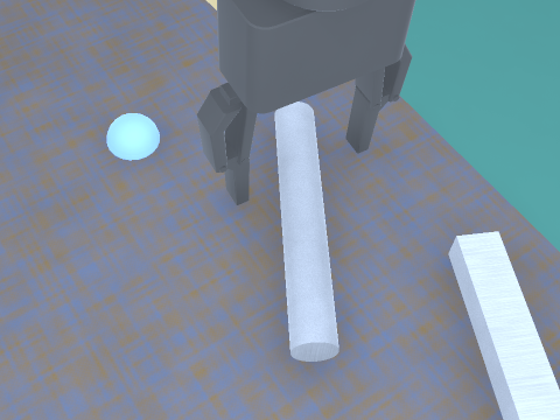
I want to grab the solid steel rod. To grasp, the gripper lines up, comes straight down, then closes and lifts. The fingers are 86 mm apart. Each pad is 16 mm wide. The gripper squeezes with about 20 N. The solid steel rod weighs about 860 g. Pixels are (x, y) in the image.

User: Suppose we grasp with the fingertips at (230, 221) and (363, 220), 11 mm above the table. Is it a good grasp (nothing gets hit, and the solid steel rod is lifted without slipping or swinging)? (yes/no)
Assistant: yes
